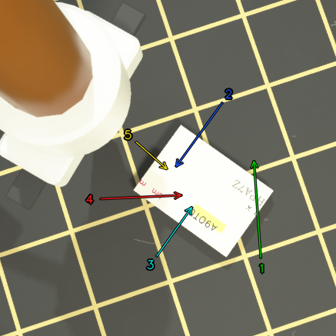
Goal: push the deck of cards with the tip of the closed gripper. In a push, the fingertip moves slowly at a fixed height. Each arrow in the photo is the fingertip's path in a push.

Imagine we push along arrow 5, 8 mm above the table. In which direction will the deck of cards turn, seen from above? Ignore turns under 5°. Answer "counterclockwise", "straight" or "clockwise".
straight
